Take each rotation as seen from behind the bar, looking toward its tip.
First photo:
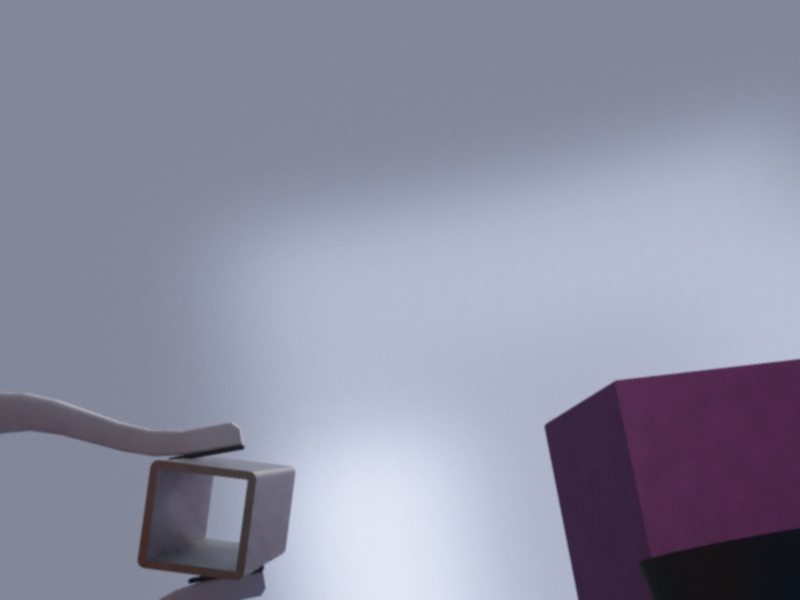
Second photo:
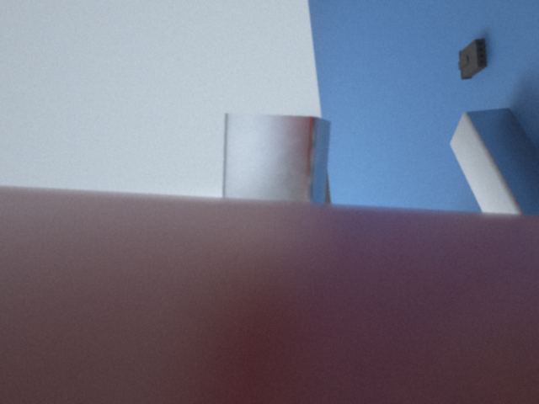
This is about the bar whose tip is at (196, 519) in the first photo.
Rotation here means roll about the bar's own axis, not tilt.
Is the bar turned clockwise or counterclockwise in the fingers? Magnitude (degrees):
17 degrees counterclockwise
